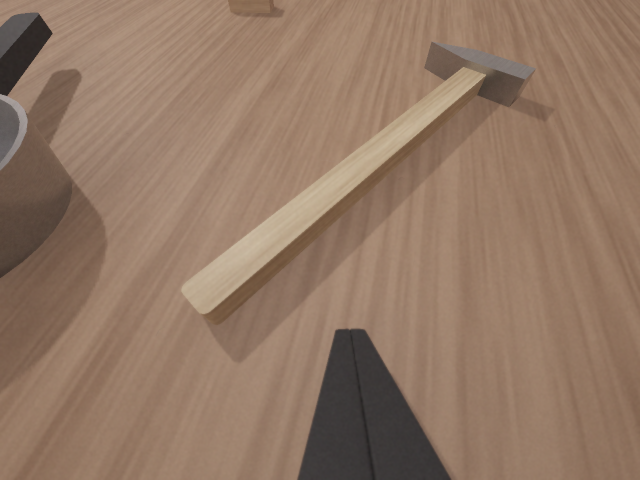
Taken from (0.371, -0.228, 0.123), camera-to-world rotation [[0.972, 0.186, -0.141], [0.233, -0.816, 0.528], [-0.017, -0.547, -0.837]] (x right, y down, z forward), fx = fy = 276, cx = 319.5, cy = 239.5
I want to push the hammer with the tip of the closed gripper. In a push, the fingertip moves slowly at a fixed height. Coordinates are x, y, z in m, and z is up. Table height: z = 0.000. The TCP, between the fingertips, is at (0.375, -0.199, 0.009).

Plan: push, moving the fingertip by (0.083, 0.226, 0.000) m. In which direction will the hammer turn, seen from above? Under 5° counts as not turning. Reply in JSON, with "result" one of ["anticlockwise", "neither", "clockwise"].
{"result": "anticlockwise"}
